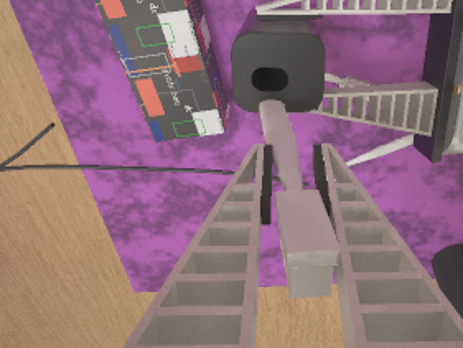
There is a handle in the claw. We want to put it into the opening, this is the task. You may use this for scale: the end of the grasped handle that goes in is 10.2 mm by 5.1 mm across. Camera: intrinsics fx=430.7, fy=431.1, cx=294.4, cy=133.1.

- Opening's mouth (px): (269, 79)
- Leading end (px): (270, 103)
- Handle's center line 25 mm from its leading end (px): (276, 126)
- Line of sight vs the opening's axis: 16 degrees
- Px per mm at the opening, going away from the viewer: 2.4
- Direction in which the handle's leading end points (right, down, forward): [-0.14, -0.39, 0.91]
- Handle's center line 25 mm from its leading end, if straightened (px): (268, 126)
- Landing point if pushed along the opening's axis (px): (270, 101)

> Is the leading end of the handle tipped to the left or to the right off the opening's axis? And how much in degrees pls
7 degrees left

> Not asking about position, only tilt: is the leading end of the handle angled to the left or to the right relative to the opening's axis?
Left

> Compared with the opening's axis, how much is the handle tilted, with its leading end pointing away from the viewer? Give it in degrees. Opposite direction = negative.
1

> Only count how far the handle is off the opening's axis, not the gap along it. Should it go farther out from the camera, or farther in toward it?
Farther in toward the camera, 9.4 mm.

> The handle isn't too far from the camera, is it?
Yes, it is.
